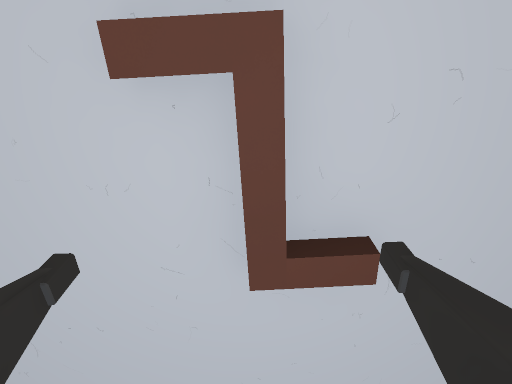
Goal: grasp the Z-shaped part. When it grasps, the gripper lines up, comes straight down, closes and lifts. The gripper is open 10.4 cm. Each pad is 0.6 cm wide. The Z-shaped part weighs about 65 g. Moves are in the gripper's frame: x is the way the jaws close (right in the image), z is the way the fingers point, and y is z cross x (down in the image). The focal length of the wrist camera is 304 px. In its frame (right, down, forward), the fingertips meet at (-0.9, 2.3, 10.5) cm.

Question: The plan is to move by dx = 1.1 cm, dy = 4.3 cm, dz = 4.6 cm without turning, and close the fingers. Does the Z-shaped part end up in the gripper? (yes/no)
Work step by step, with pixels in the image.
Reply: Open fingertips: (163, 272) and (356, 266)
Their height above the table: 1.0 cm
Way in: a finger hits the Z-shaped part at (361, 279).
Answer: no
